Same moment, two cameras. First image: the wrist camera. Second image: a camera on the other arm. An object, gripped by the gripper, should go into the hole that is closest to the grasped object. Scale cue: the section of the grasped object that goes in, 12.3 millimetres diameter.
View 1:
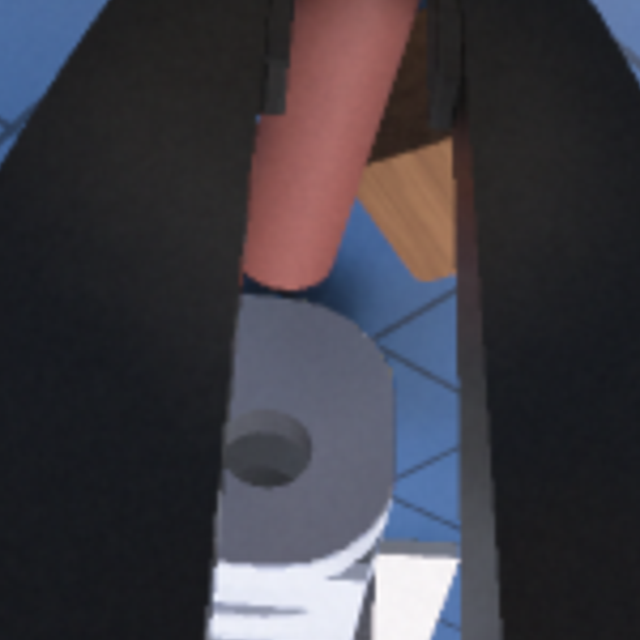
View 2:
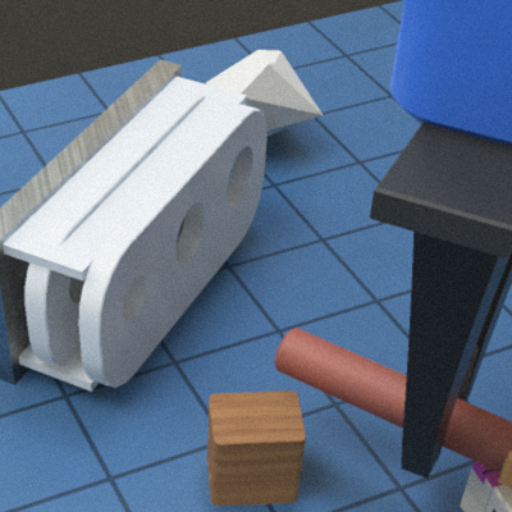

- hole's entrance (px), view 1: [266, 447]
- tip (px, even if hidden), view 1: [281, 251]
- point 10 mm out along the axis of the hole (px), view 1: [269, 410]
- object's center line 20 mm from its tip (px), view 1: [314, 136]
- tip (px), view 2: [285, 348]
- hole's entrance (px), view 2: [134, 298]
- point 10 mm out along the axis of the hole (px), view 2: [166, 309]
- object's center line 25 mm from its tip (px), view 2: [370, 386]
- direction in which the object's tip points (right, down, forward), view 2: [-0.82, -0.44, 0.38]
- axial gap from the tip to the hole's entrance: 45.2 mm
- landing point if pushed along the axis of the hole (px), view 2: [135, 296]
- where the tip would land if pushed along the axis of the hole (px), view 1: [263, 448]

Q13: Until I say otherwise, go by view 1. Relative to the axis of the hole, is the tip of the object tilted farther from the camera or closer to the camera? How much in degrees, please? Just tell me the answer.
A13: 0°

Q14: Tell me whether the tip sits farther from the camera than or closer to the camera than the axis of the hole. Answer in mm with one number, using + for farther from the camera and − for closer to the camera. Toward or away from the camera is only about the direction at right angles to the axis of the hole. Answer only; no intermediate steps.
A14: -0.3

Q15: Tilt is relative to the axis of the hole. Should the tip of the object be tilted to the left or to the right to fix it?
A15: The tip should be tilted to the right.

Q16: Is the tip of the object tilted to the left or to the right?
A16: The tip is tilted to the left.
